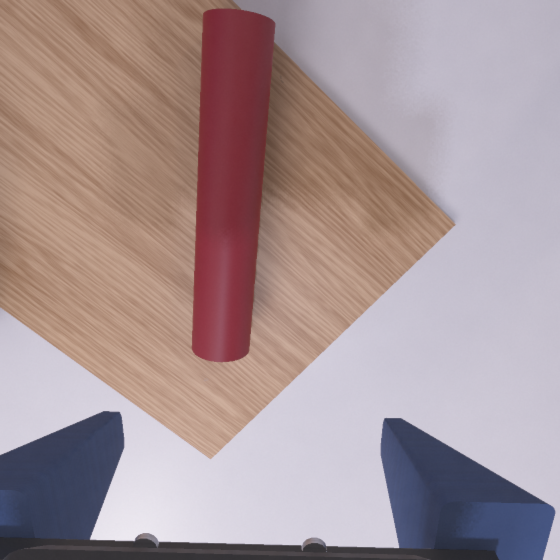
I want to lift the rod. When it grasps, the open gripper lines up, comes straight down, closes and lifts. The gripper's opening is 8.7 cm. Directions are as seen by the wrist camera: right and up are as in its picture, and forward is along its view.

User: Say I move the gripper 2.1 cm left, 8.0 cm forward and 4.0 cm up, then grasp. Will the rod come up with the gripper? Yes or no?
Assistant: No

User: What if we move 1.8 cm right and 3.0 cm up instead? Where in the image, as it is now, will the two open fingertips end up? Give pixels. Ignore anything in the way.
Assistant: [177, 338] and [435, 344]

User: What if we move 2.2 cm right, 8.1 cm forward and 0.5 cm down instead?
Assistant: [222, 385] and [387, 388]
